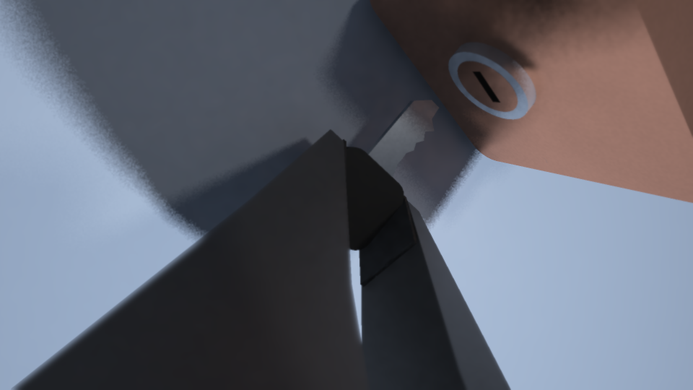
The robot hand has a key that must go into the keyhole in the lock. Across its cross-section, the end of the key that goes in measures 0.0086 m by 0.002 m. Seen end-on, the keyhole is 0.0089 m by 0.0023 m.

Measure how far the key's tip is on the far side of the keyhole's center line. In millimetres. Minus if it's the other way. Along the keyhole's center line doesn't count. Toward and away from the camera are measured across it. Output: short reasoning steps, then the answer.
Leading end at [433, 103], keyhole at [486, 87]
Gap along the axis ≈ 5.3 mm
Pushed straight in, it lands at [447, 86]
Its miss has a component of 24.3 px farther from the camera
Scale that way ≈ 2.14 px/mm
Offset = 24.3 / 2.14 = 11.4 mm
Answer: +11.4
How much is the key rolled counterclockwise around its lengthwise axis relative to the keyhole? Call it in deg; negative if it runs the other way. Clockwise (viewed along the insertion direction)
+12
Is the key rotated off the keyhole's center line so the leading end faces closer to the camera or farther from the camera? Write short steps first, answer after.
Leading end at [433, 103]
20 mm back along its center line: [377, 170]
If it were straight, that would be at [378, 169]
The difference has a component of 2.0 px farther from the camera
At about 1.08 px/mm, that's 2.0 / 1.08 = 1.9 mm
Its tail end leans asin(1.9 / 20) = 5° that way, so its leading end points closer to the camera
Answer: Closer
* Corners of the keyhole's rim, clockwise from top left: [472, 71], [480, 71], [500, 102], [492, 101]
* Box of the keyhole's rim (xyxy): [472, 71, 500, 102]
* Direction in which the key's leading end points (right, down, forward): [0.64, -0.76, 0.07]
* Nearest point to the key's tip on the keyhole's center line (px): [471, 105]
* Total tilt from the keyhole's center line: 5°
